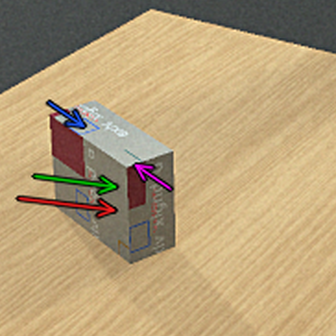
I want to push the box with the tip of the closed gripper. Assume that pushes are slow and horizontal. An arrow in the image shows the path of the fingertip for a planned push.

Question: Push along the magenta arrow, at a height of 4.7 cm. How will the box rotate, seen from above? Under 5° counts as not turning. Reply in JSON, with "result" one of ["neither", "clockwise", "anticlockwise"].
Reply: {"result": "neither"}
